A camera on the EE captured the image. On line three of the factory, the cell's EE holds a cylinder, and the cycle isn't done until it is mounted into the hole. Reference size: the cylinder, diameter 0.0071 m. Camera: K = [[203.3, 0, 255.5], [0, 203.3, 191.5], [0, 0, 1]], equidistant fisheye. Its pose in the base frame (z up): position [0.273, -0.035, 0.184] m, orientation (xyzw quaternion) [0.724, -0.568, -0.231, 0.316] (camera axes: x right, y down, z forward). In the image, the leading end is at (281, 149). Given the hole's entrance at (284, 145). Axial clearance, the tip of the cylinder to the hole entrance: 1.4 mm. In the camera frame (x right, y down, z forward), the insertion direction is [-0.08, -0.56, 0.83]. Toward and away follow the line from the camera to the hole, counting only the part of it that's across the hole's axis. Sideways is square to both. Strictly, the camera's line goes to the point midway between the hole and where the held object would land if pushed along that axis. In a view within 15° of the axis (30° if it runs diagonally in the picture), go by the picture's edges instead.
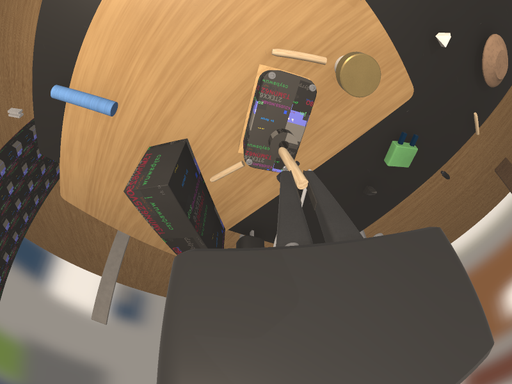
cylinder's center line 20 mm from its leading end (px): (289, 162)
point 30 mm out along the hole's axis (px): (293, 163)
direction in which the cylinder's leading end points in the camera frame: [-0.15, -0.58, 0.80]
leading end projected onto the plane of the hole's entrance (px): (281, 149)
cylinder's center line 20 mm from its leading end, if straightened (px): (287, 161)
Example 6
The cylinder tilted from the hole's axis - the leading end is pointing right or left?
left
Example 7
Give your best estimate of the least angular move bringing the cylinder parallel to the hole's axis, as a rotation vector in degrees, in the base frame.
[-4, 1, 1]
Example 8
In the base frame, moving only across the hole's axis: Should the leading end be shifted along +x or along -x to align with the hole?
+x
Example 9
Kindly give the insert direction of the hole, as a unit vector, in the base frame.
[-0.21, 0.00, -0.98]
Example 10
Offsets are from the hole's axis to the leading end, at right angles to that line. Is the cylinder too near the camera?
No
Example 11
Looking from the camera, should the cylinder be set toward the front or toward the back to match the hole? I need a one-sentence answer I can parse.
It should be set toward the front.
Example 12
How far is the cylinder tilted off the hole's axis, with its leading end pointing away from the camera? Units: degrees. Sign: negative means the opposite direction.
-4
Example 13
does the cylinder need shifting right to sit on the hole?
yes
